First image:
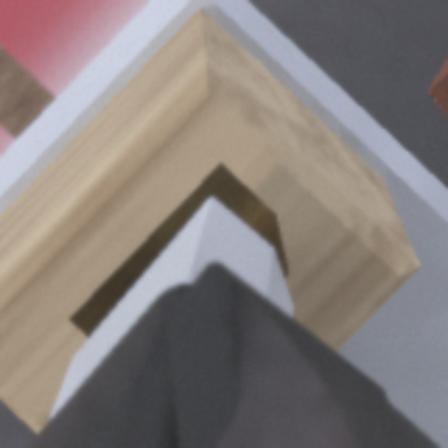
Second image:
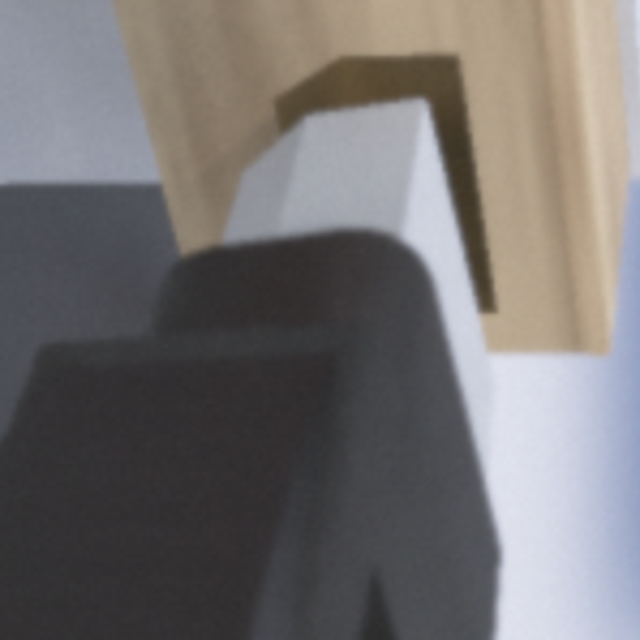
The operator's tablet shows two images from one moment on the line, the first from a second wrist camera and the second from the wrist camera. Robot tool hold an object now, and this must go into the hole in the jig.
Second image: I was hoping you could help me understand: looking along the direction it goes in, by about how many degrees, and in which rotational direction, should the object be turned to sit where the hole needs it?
6° clockwise
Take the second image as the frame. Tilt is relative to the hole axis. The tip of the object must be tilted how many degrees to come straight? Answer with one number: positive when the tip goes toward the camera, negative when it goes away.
+9°
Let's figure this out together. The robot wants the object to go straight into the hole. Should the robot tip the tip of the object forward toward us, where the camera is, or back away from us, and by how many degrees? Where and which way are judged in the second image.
Forward toward us, 9 degrees.
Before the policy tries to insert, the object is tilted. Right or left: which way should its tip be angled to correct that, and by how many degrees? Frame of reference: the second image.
Right, 2 degrees
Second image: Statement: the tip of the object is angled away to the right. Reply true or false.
false
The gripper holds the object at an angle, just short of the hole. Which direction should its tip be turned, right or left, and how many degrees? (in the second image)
Right, 2 degrees
